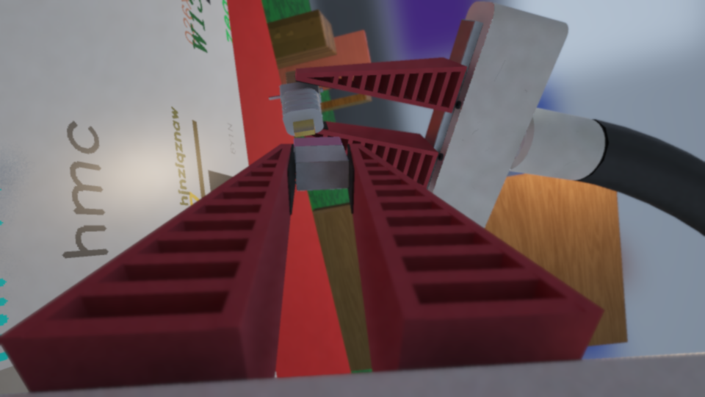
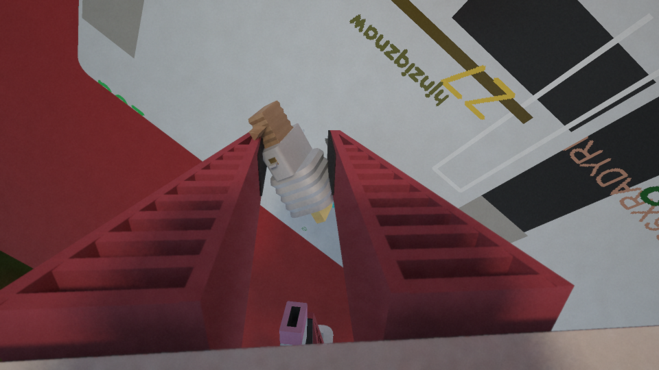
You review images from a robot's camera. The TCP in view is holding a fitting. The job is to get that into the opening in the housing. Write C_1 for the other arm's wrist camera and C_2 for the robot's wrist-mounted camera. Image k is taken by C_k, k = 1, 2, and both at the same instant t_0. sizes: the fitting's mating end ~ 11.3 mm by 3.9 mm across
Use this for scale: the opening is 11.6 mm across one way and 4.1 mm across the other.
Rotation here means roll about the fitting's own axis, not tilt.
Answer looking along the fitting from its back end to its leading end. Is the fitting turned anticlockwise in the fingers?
No

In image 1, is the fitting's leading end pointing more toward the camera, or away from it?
Toward
